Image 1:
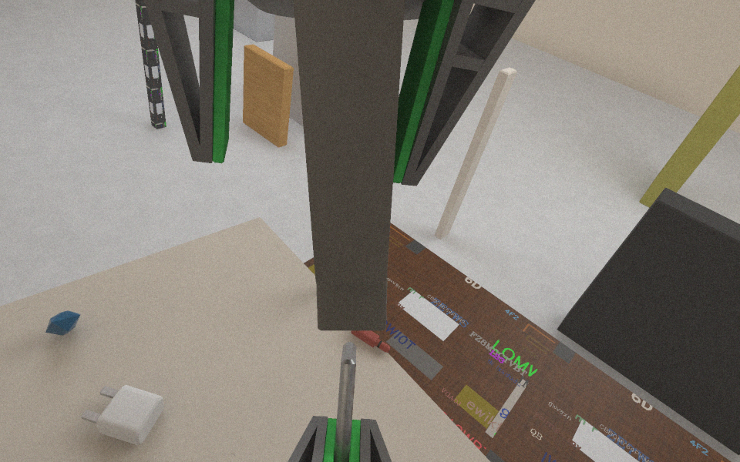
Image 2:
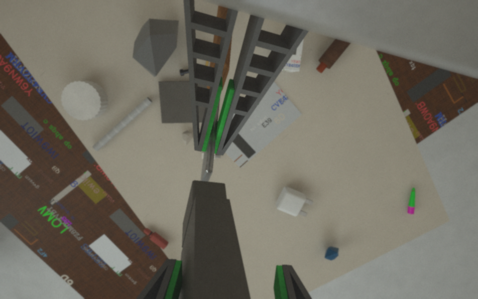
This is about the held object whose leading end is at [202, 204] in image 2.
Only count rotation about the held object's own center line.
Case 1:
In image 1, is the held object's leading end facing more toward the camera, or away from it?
away
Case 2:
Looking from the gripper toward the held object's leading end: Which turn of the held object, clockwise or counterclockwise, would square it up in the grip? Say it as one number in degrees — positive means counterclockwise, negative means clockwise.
12
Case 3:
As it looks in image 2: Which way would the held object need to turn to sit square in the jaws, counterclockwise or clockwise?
counterclockwise
